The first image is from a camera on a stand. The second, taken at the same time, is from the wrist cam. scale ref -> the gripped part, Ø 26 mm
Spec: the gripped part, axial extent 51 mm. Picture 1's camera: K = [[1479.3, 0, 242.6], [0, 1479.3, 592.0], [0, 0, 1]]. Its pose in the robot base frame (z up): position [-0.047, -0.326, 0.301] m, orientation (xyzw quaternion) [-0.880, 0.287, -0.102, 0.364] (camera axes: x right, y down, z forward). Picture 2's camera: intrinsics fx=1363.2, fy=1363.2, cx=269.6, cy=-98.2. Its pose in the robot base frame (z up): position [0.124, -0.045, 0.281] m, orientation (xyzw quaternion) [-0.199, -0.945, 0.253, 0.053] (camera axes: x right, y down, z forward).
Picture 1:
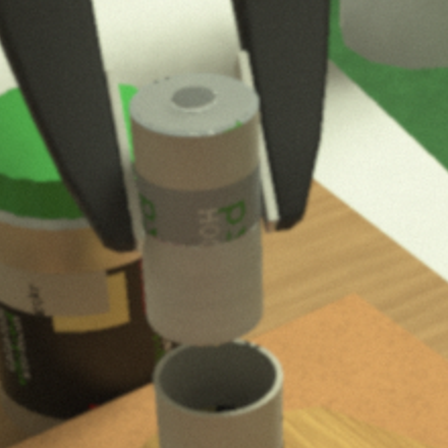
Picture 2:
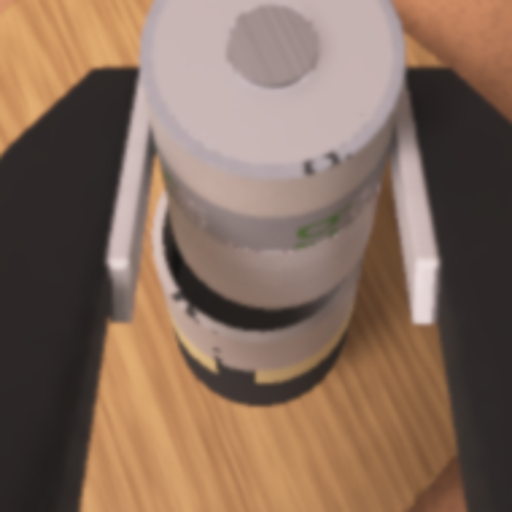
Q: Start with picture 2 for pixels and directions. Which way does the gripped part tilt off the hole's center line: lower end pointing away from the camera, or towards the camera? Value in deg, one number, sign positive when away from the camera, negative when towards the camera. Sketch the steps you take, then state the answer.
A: Lower end at (272, 206)
50 mm back along its center line: (272, 49)
If it were straight, that would be at (272, 49)
The difference has a component of 0.0 px towards the camera
At about 9.47 px/mm, that's 0.0 / 9.47 = 0.0 mm
Its back end leans asin(0.0 / 50) = 0° that way
Answer: 0
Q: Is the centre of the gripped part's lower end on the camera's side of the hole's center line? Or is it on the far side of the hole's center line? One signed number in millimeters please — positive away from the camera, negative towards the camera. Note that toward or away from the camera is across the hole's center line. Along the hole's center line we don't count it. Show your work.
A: Picture 2: lower end at (272, 206), hole at (259, 232)
Picture 1: lower end at (205, 312), hole at (218, 375)
Let g be the gap along the axis, d the offset away from picture 2's camera, and s the offset to the right in picture 2
s ≈ 1.8 mm
In picture 2 it looks 3.2 mm out along the axis: 0.28 g + 0.96 d - 0.02 s = 3.2
In picture 1 it looks 14.1 mm out along the axis: 0.8 g - 0.6 d - 0.1 s = 14.1
Solving: g = 16.7 mm, d = -1.5 mm
Answer: -1.5
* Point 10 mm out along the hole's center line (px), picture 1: (216, 340)
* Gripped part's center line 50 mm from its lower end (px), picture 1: (193, 102)
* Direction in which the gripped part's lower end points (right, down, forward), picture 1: [0.03, 0.70, 0.71]
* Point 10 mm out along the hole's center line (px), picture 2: (258, 211)
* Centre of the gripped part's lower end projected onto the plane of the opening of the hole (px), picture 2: (271, 243)
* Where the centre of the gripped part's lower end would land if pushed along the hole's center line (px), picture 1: (209, 373)
